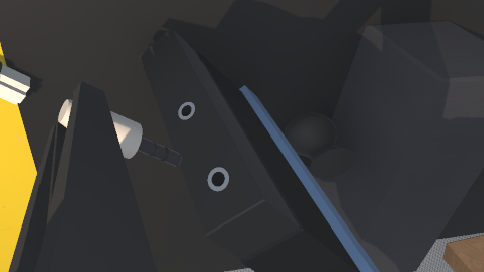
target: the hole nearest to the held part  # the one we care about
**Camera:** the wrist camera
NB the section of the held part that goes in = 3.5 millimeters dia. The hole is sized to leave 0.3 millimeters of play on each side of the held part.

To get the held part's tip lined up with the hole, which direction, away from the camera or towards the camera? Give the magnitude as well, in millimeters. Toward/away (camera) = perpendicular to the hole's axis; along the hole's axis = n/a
0.5 mm towards

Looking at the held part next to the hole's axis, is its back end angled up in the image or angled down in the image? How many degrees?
13° down

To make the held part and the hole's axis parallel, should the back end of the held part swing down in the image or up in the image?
up

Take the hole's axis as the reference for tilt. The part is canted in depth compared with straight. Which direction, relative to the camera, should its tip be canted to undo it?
Away from the camera

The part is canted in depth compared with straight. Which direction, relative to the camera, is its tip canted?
Toward the camera

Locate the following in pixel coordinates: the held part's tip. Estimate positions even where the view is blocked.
(179, 160)

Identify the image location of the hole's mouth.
(217, 179)

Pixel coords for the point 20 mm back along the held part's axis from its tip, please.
(112, 131)

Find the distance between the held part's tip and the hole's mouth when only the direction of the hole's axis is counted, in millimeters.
15.2

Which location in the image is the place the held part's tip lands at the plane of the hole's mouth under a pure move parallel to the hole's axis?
(212, 185)
